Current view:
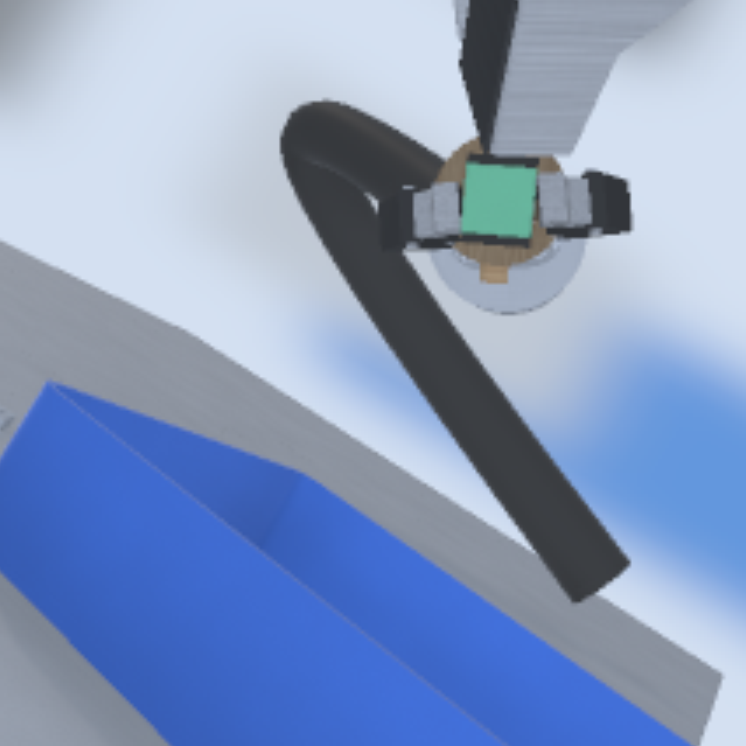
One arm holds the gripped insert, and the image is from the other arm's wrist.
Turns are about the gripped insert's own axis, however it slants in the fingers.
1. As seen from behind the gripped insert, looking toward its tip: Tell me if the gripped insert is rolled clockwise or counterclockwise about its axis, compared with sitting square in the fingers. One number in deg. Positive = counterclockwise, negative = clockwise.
9.7
